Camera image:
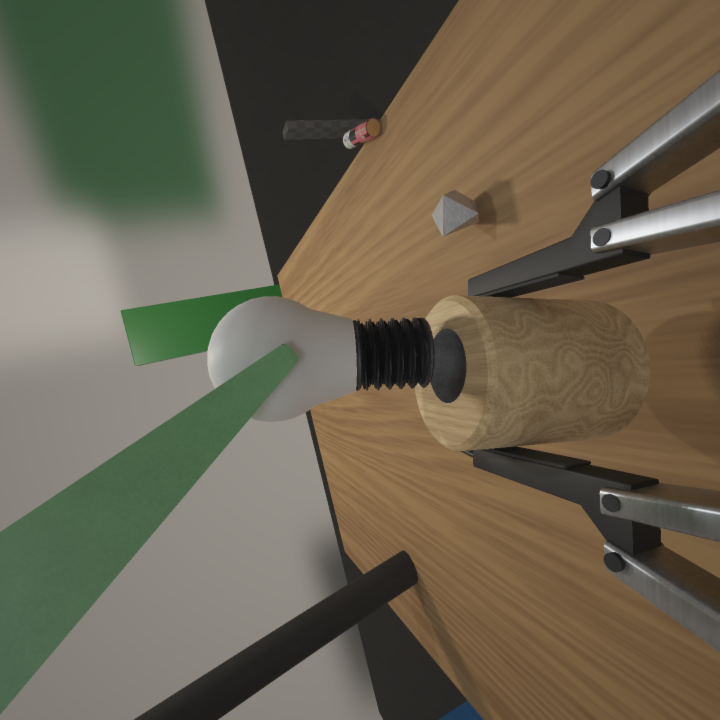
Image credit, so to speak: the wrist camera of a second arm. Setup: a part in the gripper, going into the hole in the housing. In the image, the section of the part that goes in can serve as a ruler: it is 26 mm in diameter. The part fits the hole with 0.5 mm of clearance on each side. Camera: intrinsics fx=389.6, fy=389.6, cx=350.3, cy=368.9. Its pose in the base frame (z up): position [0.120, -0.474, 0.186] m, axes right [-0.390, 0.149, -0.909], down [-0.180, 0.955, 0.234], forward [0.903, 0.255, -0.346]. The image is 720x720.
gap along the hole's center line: 7 mm
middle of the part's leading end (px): [424, 352]
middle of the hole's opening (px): [445, 365]
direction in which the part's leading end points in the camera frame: [1.00, -0.05, 0.08]
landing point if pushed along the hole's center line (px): [443, 352]
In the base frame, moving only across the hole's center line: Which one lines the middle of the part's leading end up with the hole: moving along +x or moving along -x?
-x
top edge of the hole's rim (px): [445, 328]
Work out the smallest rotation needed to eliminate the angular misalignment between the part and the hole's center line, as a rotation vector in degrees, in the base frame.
[4, -10, -3]
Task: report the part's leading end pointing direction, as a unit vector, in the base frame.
[-0.31, 0.12, -0.94]
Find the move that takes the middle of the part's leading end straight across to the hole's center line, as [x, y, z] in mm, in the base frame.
[-2.3, 4.5, 1.2]
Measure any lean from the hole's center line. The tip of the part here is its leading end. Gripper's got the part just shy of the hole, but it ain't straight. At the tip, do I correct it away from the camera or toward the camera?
Away
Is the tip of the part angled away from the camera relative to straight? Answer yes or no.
no
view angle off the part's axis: 74°
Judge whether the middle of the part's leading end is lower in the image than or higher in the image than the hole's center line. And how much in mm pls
5 mm higher
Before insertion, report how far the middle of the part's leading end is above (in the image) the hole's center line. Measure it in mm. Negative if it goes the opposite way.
5
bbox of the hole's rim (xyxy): [428, 328, 466, 403]
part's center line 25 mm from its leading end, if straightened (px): [358, 352]
